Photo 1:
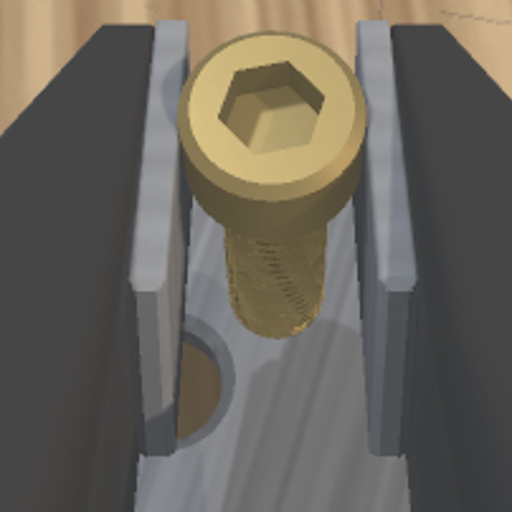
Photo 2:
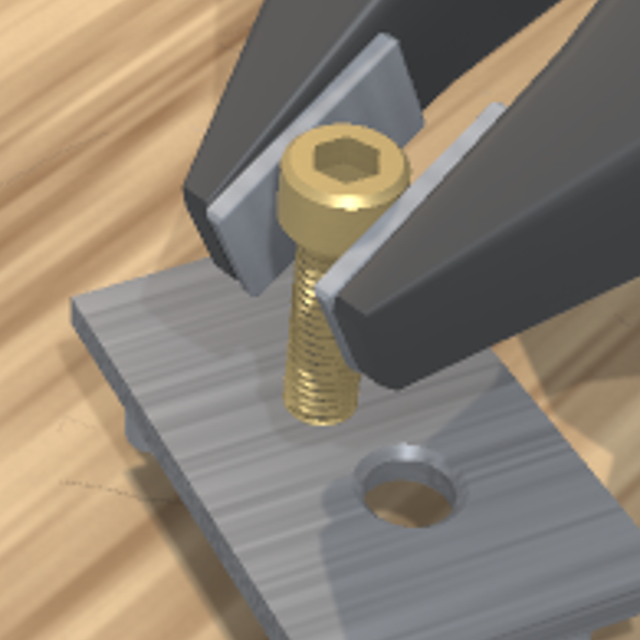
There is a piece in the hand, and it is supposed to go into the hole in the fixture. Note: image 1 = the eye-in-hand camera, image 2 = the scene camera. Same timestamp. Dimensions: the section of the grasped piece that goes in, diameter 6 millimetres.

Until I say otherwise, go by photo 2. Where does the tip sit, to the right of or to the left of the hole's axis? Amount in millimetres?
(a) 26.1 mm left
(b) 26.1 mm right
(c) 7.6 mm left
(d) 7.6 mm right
c
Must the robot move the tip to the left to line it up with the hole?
No
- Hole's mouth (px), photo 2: [410, 485]
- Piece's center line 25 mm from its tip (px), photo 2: [346, 161]
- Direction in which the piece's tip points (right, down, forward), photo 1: [0.01, 0.59, 0.81]
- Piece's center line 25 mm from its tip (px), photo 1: [271, 108]
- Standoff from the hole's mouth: 6.3 mm
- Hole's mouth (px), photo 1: [165, 379]
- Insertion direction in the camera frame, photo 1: [-0.01, 0.59, 0.81]
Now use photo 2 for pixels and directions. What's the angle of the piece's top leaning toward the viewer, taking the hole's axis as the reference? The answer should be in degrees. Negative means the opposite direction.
1
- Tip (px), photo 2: [319, 400]
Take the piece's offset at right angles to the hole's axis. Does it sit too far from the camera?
Yes.
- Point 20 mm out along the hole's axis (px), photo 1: [149, 261]
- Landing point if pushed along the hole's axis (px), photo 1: [275, 329]
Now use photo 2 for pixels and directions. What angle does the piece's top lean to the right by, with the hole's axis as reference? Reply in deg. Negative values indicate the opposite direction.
1
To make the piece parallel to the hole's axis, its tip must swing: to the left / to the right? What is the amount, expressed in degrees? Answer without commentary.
Right, 1°
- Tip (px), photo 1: [276, 294]
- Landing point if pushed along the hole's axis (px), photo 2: [315, 456]
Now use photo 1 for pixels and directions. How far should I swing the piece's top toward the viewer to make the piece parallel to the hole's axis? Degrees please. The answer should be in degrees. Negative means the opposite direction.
0
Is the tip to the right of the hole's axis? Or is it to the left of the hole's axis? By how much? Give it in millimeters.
Right, 7.3 mm
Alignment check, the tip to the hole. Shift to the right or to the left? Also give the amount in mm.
Left, 7.3 mm
